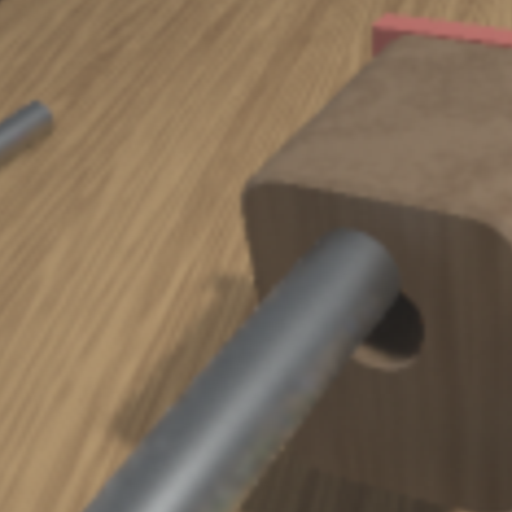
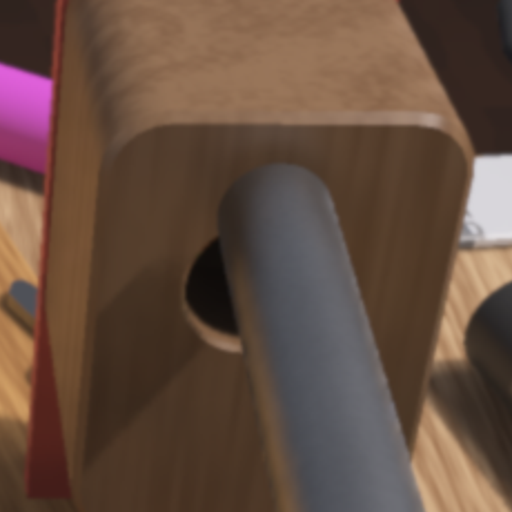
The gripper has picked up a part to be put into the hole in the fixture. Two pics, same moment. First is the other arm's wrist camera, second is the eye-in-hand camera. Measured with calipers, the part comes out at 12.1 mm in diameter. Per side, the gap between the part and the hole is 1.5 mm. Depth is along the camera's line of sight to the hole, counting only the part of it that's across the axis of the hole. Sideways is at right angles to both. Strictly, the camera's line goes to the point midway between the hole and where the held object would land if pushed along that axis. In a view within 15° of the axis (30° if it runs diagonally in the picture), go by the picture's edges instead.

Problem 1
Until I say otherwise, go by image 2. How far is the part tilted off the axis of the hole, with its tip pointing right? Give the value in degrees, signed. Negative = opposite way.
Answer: 2
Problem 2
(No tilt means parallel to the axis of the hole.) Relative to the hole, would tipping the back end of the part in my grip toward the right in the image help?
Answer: Yes
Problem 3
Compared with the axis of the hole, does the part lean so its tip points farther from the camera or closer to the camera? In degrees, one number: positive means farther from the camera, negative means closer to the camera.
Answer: 1
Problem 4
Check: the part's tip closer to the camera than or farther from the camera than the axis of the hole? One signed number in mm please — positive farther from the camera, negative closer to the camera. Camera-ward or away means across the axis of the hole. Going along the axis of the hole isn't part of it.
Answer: -9
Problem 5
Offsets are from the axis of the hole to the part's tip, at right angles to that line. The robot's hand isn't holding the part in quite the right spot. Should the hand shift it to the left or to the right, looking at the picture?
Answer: It should shift it to the left.
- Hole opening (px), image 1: [369, 321]
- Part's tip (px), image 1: [356, 269]
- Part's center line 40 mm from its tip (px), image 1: [171, 498]
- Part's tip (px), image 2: [274, 215]
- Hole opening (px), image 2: [254, 289]
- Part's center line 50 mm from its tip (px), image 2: [345, 497]
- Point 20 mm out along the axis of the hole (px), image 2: [285, 389]
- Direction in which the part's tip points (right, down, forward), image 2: [0.04, -0.62, 0.78]
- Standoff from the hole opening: 3 mm
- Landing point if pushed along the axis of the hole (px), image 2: [270, 204]
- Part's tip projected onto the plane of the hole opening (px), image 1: [365, 258]
